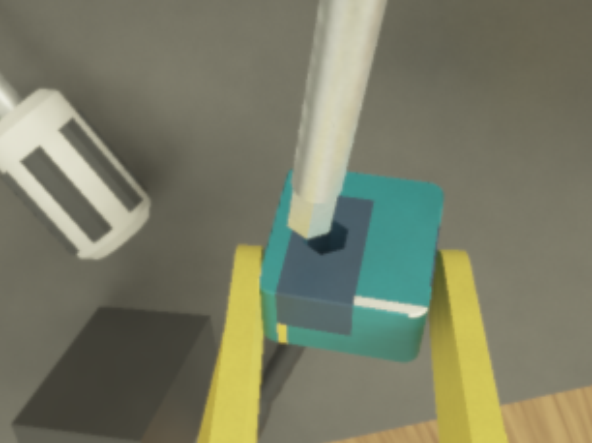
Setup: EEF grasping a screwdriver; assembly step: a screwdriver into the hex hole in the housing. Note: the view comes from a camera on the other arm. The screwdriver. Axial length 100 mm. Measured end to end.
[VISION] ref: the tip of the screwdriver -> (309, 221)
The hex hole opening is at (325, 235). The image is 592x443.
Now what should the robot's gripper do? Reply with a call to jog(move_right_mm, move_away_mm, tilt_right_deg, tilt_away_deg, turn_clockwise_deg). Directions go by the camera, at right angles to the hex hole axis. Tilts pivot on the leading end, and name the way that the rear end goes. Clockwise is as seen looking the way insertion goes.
jog(2.8, 4.4, -7, 3, 5)

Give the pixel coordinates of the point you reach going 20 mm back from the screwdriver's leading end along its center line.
(325, 139)

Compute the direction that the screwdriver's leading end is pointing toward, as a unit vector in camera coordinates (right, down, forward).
[-0.08, 0.52, 0.85]

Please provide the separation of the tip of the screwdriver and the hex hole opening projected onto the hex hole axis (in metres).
0.0097

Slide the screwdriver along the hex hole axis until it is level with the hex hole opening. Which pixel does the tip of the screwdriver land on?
(309, 255)

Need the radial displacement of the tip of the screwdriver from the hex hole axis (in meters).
0.0052
